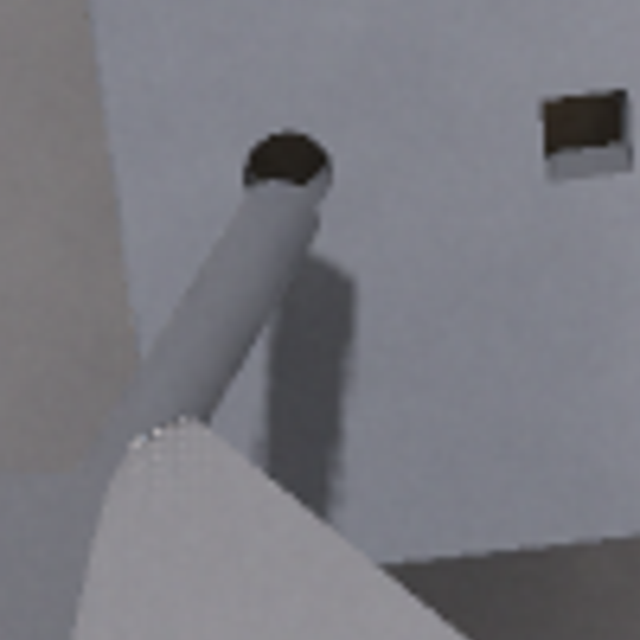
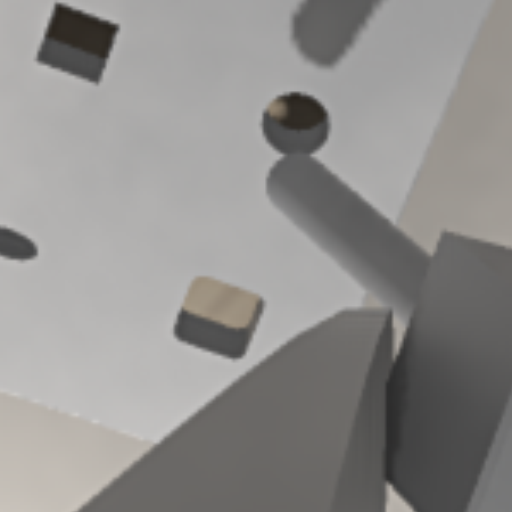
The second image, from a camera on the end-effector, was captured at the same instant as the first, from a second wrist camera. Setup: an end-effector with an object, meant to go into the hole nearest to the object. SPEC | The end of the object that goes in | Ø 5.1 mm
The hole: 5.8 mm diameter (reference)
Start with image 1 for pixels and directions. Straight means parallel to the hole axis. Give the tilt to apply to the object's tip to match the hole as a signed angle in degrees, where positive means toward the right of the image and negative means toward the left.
-18°
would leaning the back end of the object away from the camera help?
no
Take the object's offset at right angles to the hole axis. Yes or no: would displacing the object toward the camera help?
No
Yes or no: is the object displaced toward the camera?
Yes
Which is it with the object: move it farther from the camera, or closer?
Move it farther from the camera, 0.8 mm.
